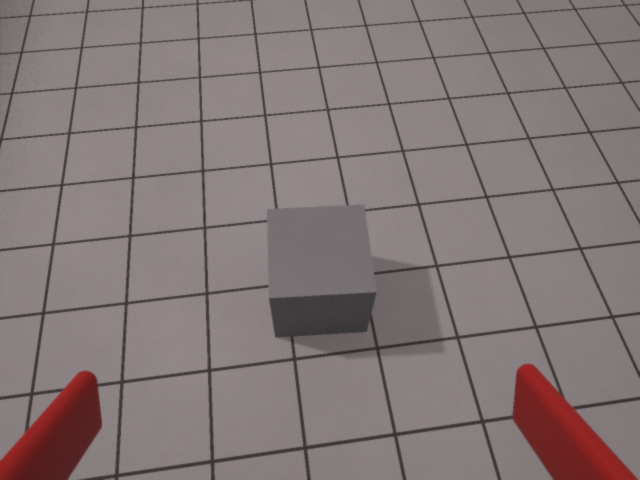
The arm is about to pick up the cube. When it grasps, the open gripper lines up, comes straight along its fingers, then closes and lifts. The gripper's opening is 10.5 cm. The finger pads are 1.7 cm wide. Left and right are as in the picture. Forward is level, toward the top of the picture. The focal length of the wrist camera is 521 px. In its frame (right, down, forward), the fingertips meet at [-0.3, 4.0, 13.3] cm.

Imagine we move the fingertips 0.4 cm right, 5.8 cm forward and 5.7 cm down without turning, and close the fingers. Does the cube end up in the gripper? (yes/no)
yes

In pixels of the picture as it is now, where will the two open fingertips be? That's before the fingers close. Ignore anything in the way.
[189, 290] and [447, 287]
